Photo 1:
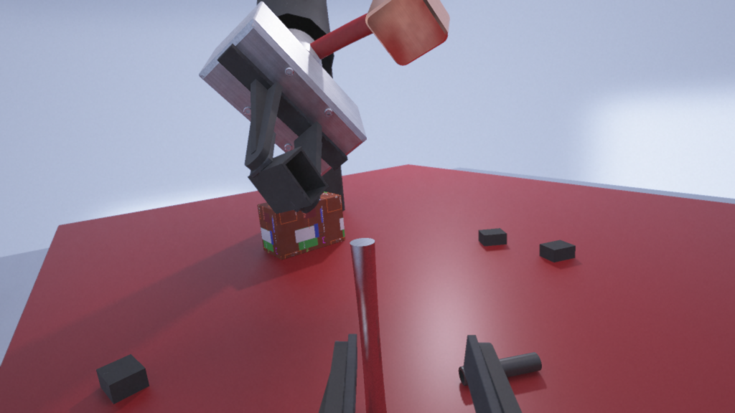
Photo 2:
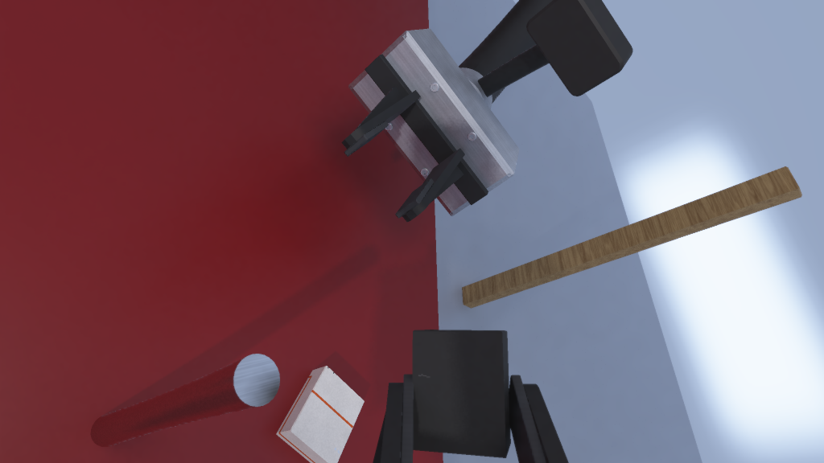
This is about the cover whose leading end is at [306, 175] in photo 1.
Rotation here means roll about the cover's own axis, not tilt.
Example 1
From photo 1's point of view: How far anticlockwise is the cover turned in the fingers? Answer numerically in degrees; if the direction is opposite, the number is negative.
-16
